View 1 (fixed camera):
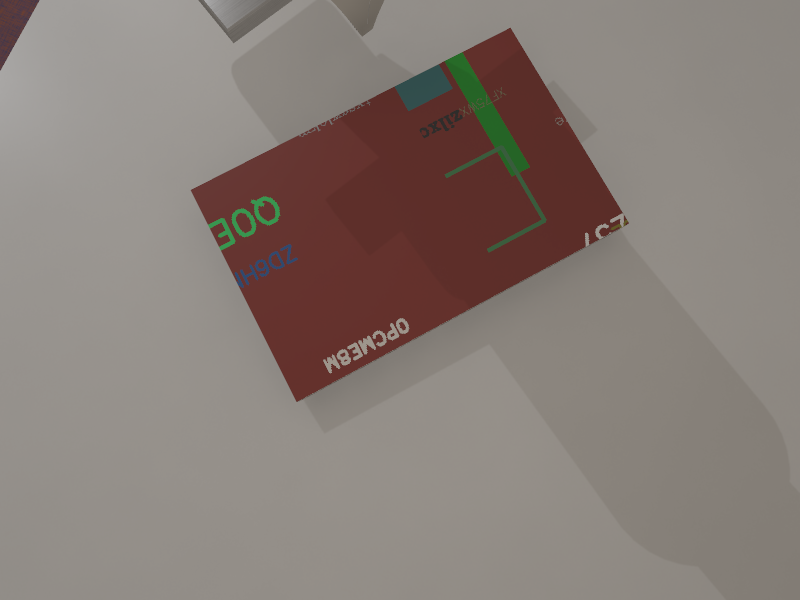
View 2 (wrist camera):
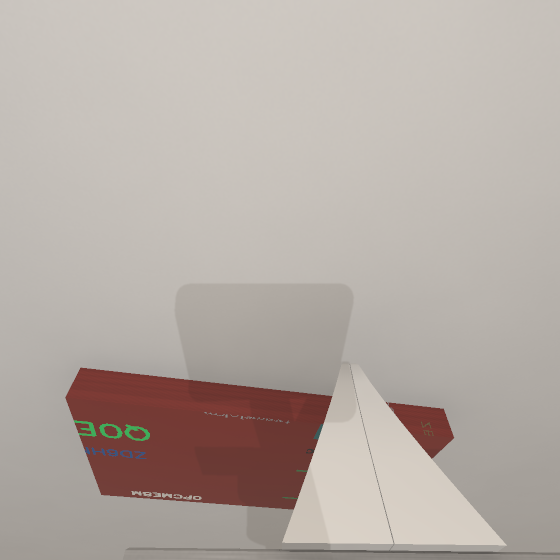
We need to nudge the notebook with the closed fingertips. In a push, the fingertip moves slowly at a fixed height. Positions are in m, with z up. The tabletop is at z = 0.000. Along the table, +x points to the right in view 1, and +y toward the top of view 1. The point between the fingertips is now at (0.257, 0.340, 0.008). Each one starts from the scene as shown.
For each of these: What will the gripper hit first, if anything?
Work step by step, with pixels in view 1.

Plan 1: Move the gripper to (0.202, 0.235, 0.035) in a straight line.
Path of the gripper's tip: (364, 30) to (185, 274)
Height above the table: 0.008 m to 0.035 m
Nothing is in the way.
Answer: Nothing

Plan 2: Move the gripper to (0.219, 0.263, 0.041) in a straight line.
Path of the gripper's tip: (364, 30) to (234, 184)
Height above the table: 0.008 m to 0.041 m
Nothing is in the way.
Answer: Nothing
